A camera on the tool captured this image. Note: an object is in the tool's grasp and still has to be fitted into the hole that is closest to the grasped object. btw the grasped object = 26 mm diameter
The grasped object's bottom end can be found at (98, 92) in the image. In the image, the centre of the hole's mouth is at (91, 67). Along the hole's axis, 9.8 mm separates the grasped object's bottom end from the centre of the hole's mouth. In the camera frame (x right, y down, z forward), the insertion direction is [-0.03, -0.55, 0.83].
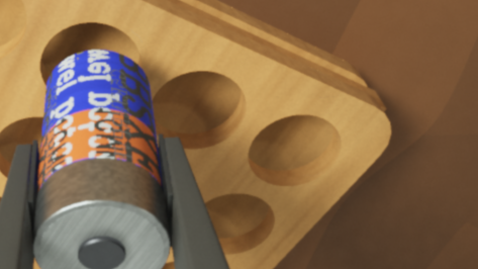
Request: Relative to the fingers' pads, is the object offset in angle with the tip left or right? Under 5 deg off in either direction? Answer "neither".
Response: neither
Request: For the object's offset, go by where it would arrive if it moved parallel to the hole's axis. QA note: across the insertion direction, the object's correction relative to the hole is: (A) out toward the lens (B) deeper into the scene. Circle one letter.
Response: A
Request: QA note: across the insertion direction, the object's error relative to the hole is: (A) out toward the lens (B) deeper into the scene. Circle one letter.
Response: B
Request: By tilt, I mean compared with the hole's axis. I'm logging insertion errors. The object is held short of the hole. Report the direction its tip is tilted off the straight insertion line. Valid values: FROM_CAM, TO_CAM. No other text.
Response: TO_CAM
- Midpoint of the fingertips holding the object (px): (99, 162)
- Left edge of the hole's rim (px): (40, 68)
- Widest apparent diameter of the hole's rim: 102 px
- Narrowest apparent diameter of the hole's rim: 85 px
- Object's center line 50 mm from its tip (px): (101, 251)
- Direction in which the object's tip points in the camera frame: [-0.02, -0.58, 0.81]
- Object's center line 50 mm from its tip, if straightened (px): (104, 245)
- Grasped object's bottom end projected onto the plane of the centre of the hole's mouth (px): (97, 71)
